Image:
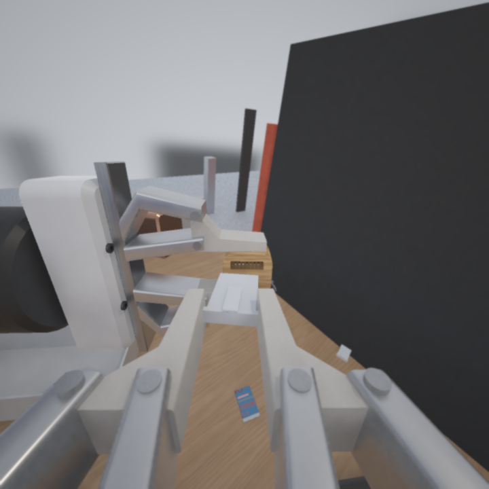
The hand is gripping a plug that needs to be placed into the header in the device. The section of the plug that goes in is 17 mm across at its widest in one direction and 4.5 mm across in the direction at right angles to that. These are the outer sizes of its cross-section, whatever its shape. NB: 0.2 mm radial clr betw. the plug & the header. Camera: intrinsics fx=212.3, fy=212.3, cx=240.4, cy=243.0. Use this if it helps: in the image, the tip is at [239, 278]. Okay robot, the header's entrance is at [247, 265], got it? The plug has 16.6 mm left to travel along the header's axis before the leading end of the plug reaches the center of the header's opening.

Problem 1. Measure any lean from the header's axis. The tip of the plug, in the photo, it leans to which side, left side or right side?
right
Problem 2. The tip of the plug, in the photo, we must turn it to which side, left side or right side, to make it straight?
left
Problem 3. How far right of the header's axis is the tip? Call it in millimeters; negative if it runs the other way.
-3.6
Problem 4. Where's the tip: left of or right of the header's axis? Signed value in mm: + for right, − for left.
-3.6
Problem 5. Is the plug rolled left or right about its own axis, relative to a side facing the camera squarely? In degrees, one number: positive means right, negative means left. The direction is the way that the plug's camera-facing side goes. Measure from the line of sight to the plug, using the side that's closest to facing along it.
-11
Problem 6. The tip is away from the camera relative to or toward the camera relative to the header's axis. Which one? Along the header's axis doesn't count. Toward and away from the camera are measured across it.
toward
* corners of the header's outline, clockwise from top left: [230, 261], [264, 261], [263, 270], [230, 269]
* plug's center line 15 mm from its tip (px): [234, 299]
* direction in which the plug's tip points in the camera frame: [0.11, -0.37, 0.92]
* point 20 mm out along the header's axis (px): [247, 287]
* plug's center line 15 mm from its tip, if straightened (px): [238, 299]
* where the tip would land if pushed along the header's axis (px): [240, 261]
